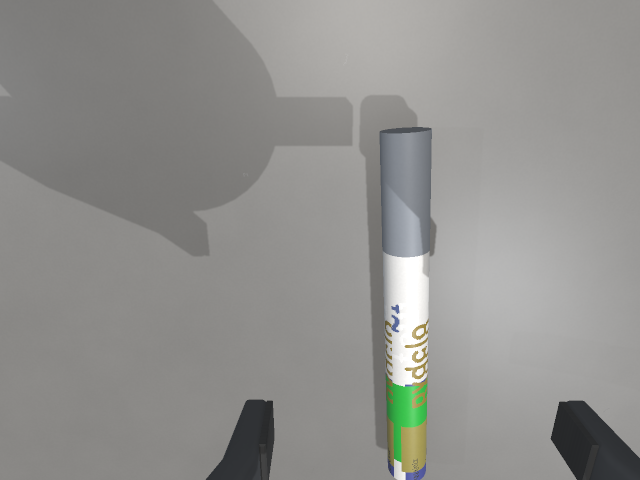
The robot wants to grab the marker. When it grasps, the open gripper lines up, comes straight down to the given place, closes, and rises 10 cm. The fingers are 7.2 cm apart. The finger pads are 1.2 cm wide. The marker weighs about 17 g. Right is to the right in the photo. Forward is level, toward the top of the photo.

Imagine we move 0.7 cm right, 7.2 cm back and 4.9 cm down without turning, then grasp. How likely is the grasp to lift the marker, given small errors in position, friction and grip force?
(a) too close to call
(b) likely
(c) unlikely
a

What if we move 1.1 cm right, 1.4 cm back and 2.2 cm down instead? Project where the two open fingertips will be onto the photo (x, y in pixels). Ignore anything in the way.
(316, 403) and (543, 404)

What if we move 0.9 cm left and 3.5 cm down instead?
(258, 341) and (473, 342)

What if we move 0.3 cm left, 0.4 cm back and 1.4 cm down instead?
(271, 392) and (517, 393)

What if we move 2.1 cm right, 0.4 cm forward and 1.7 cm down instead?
(351, 365) and (599, 365)

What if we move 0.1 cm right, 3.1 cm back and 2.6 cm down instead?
(287, 436) and (499, 436)

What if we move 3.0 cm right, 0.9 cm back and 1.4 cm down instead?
(380, 408) and (625, 409)

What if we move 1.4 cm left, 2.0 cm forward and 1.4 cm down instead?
(226, 323) and (491, 324)
